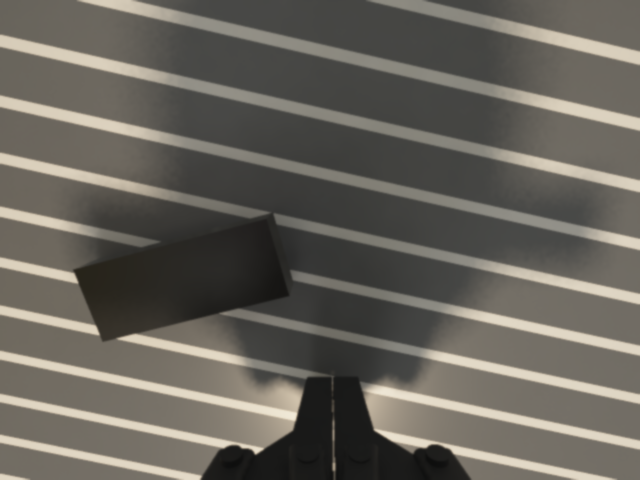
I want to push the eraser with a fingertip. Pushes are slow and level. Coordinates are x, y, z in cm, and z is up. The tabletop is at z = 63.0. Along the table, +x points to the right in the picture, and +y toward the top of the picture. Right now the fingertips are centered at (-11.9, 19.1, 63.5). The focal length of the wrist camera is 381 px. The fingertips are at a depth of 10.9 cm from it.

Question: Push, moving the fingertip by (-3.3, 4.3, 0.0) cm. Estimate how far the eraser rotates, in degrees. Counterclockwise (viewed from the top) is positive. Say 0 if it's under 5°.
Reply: 38

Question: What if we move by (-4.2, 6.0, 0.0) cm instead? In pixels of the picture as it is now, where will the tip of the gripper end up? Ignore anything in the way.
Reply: (168, 201)

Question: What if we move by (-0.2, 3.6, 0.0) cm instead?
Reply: (325, 293)
